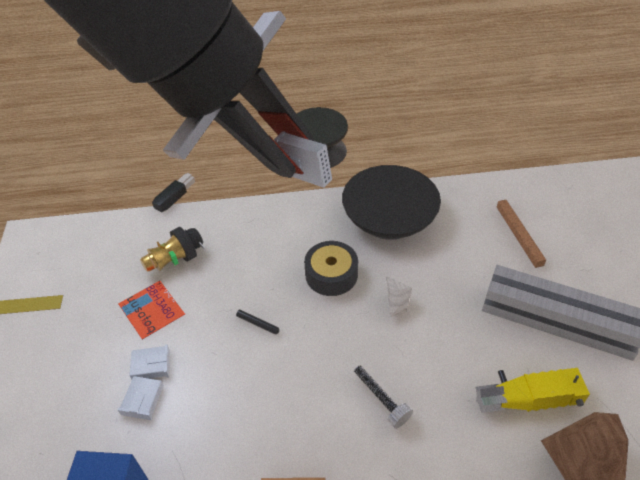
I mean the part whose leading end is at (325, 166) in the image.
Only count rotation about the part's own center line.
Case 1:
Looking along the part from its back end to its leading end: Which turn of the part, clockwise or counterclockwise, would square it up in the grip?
Clockwise
